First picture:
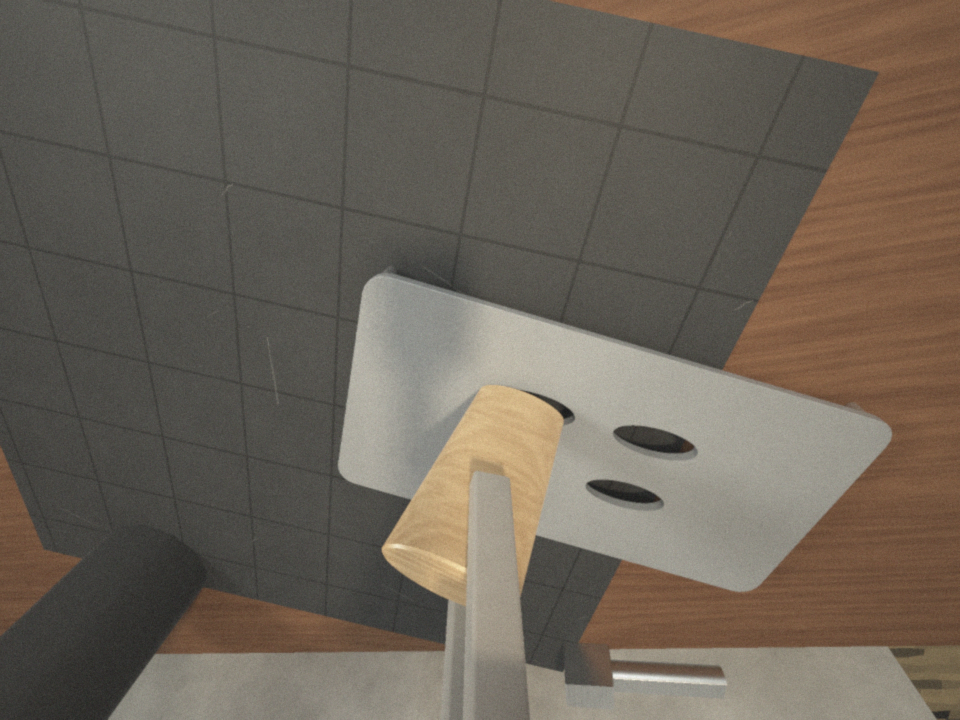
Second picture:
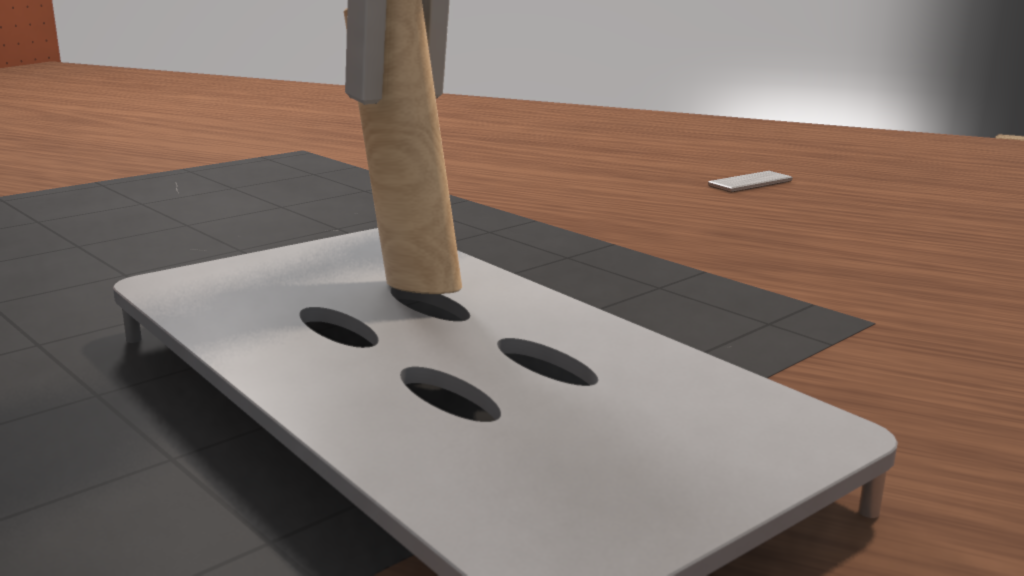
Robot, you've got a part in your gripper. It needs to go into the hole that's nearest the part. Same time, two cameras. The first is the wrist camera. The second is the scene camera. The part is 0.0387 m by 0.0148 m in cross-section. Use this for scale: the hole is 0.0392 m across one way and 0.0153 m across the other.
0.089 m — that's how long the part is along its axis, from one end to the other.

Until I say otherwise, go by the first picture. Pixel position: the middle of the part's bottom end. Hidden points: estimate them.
[521, 405]
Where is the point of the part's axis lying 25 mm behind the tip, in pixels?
[507, 438]
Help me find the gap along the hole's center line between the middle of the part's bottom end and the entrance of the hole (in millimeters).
4
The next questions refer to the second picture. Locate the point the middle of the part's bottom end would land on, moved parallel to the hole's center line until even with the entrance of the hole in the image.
[423, 296]
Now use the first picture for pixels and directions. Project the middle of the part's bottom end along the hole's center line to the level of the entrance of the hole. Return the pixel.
[521, 401]
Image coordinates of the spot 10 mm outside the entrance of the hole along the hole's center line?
[532, 420]
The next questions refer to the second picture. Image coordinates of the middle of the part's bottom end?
[423, 286]
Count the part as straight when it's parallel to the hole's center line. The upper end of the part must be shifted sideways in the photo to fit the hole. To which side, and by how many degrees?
Right, 7°
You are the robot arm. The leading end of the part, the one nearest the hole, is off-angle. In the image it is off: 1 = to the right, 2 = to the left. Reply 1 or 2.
1
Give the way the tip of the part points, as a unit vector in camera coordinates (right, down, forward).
[0.13, 0.97, 0.22]
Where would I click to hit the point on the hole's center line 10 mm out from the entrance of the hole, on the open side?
[428, 273]
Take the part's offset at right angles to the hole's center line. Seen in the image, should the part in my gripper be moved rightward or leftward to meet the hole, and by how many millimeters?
Rightward, 2 mm
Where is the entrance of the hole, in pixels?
[429, 302]
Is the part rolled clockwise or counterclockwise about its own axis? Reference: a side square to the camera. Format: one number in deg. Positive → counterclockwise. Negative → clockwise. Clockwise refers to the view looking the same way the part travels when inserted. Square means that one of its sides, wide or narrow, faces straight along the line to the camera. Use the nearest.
32
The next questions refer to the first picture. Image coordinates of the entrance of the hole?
[532, 407]
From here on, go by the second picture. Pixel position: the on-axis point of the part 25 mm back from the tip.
[412, 210]
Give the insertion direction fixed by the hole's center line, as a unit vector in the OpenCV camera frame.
[-0.01, 0.94, 0.34]
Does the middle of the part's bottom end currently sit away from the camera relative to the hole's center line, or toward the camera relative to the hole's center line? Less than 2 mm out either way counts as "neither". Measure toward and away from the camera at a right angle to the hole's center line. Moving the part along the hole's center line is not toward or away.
Away
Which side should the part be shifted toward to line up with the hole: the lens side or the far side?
the lens side
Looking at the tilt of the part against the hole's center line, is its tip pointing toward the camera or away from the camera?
Toward
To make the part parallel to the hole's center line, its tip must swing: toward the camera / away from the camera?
Away
